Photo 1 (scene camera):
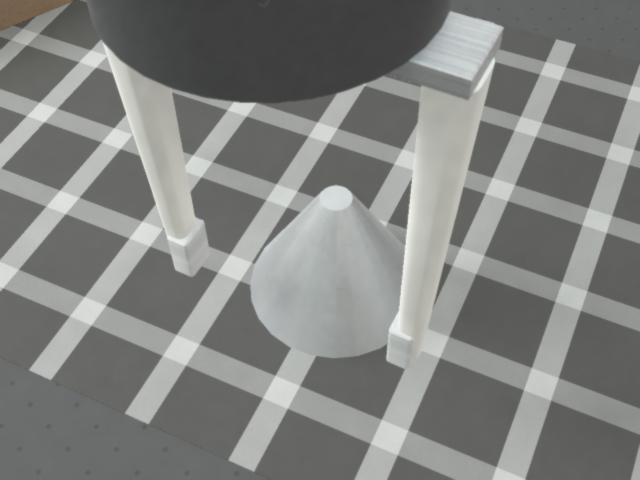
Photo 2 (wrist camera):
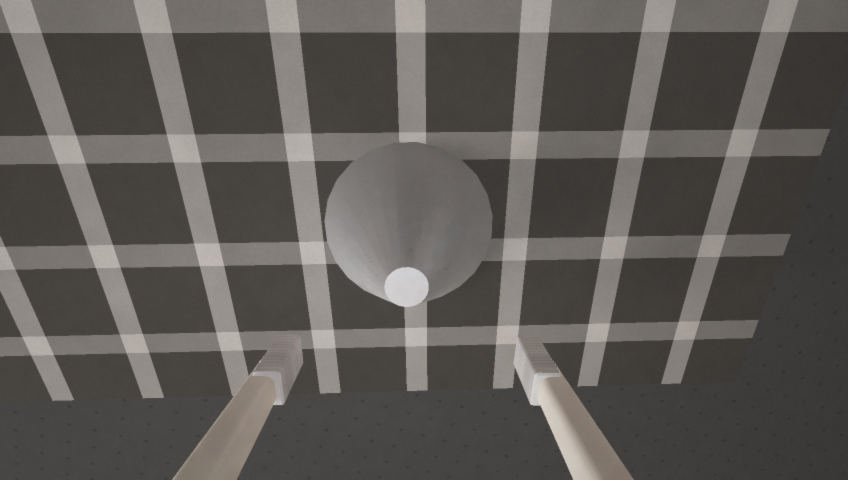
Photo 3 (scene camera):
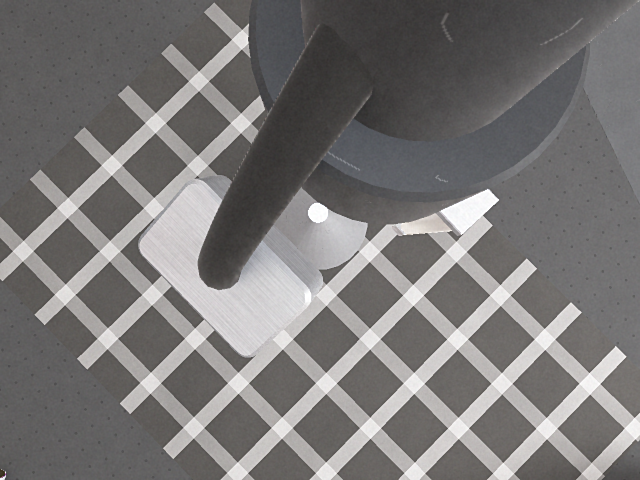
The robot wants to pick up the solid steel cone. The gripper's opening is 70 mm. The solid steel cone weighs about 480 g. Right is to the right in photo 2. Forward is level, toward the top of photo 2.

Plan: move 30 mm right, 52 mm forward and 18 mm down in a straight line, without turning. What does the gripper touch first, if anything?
The solid steel cone
